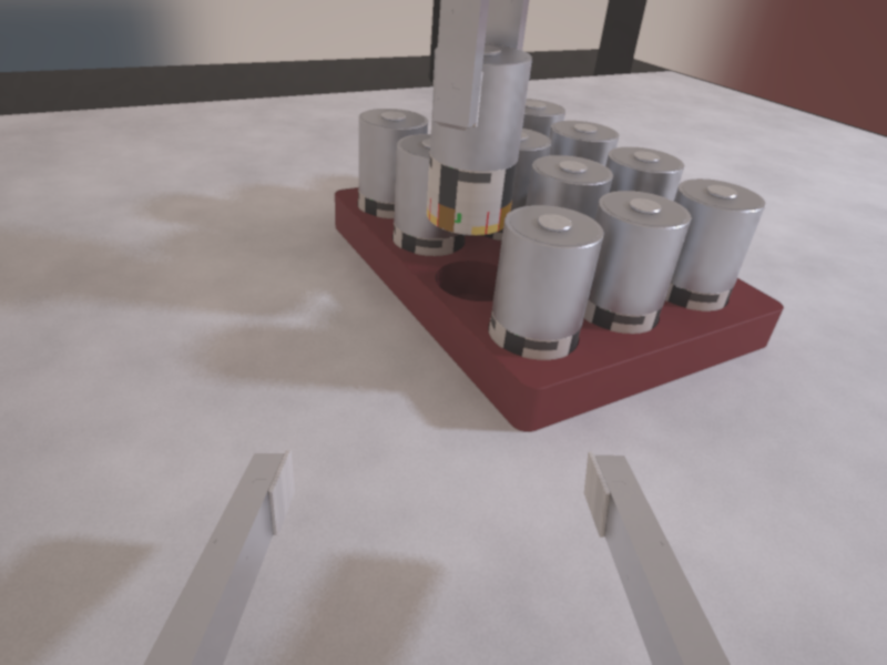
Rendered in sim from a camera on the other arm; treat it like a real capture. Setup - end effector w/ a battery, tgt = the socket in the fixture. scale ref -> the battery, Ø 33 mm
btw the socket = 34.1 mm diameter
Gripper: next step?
Move the battery 6 mm right and 2 mm closer to the camera. Then slide it straight in.
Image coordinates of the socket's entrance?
(475, 280)
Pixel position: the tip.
(467, 216)
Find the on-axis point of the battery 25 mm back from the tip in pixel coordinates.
(473, 155)
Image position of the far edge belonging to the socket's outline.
(477, 261)
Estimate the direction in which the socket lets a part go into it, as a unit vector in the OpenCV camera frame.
[-0.08, 0.82, 0.57]
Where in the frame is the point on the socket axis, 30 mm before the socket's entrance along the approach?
(483, 213)
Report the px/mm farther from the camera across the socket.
1.2
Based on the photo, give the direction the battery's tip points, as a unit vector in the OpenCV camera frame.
[-0.07, 0.81, 0.59]
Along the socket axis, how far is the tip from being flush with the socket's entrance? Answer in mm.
27 mm
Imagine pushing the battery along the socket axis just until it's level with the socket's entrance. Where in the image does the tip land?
(461, 276)
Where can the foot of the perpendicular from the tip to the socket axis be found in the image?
(482, 220)
